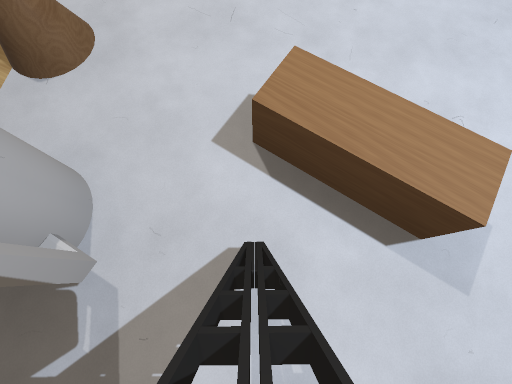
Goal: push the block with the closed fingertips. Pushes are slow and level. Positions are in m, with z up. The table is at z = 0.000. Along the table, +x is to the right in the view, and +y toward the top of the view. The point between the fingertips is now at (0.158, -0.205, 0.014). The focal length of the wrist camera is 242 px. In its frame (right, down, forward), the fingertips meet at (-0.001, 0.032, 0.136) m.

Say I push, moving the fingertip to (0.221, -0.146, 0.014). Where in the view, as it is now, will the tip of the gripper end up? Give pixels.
(352, 153)

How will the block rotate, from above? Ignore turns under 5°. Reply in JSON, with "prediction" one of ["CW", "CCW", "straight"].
{"prediction": "straight"}

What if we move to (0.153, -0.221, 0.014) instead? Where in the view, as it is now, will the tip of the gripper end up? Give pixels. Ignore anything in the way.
(245, 279)
